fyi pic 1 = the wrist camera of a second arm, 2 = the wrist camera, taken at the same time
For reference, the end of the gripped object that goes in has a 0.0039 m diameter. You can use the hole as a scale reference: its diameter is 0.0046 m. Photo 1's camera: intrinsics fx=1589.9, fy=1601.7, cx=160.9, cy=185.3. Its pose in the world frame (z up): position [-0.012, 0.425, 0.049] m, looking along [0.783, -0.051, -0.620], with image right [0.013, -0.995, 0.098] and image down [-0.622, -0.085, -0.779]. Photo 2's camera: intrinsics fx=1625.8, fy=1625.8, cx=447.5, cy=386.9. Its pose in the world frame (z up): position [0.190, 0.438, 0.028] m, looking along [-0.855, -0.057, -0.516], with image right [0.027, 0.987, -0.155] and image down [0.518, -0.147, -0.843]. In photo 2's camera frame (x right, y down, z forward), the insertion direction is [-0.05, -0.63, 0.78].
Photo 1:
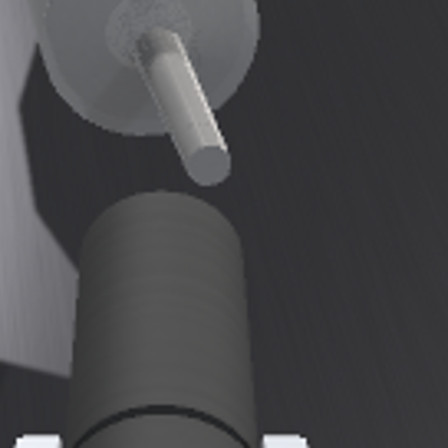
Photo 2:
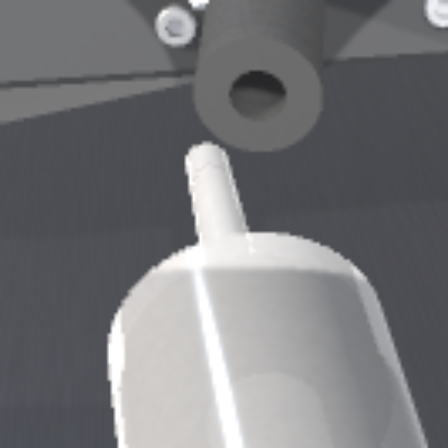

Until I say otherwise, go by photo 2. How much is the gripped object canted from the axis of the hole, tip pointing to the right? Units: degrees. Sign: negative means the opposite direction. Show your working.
Tip at [206, 161]
20 mm back along its center line: [242, 320]
If it were straight, that would be at [186, 318]
The difference has a component of 56.4 px to the right
At about 15.29 px/mm, that's 56.4 / 15.29 = 3.7 mm
Its tail end leans asin(3.7 / 20) = 11° that way, so its tip points to the left
=> -11
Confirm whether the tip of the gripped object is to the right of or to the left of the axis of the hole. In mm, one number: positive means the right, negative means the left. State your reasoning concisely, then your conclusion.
Tip at [206, 161], hole at [258, 96]
Gap along the axis ≈ 10.9 mm
Pushed straight in, it lands at [215, 90]
Its miss has a component of 42.6 px to the left
Scale that way ≈ 12.51 px/mm
Offset = 42.6 / 12.51 = 3.4 mm
=> -3.4
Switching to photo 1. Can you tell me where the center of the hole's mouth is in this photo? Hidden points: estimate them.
[161, 261]
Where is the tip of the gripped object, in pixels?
[209, 165]
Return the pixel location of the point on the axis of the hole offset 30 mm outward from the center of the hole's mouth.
[161, 53]
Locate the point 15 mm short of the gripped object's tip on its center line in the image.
[169, 76]
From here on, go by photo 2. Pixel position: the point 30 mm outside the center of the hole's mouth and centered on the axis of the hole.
[238, 315]
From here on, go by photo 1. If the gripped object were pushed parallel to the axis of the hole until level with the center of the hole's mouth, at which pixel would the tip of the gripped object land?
[213, 252]
